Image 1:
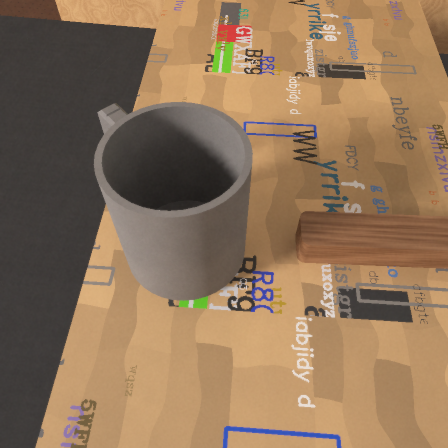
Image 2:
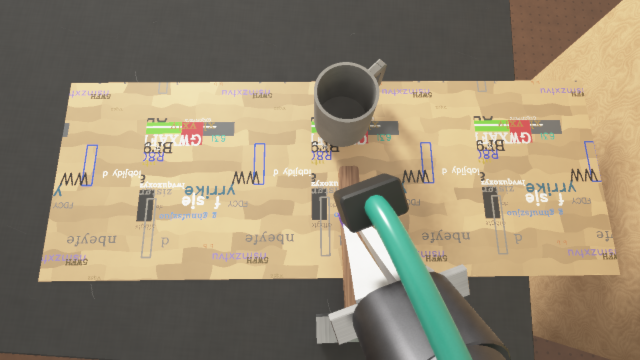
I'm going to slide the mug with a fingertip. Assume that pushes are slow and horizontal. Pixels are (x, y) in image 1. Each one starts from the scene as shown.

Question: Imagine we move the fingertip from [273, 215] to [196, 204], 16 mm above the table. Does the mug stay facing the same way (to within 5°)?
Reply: No.

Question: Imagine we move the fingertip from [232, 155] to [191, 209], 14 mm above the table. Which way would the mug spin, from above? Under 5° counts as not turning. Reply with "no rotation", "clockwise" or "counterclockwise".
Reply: no rotation

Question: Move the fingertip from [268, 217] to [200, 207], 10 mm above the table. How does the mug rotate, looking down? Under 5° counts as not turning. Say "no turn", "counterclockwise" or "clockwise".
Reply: counterclockwise

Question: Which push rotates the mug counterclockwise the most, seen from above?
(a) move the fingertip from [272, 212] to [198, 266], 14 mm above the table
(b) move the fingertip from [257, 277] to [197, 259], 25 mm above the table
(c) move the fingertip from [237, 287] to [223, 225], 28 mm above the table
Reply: (c)
